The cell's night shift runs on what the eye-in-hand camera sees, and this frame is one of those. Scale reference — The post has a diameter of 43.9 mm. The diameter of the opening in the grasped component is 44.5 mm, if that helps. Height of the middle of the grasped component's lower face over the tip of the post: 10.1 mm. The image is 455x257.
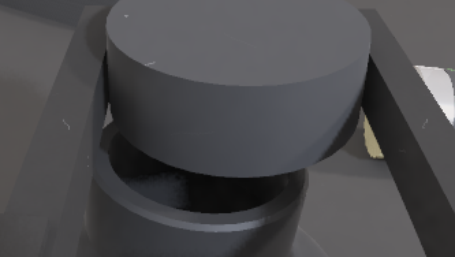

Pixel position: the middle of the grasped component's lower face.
[235, 101]
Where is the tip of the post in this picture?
[199, 157]
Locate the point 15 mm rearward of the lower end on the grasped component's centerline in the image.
[238, 33]
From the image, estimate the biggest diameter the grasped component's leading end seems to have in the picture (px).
248 px
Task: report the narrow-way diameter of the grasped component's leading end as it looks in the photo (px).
131 px
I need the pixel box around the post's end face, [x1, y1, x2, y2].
[92, 106, 305, 224]
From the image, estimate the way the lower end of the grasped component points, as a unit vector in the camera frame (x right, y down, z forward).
[-0.02, 0.94, 0.33]
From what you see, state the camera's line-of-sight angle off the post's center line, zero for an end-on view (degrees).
57.5 degrees
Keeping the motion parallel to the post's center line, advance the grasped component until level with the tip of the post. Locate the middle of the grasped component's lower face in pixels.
[227, 144]
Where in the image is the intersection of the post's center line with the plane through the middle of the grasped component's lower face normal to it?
[206, 112]
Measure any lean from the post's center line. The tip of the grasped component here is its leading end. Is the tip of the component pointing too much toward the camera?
No
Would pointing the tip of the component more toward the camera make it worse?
No
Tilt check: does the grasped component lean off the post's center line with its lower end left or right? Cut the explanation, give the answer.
Right
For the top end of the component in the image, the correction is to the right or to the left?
right
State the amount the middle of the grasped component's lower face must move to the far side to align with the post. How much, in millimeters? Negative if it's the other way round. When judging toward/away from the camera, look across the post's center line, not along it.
-6.6
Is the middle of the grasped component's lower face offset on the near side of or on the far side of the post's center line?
Far side
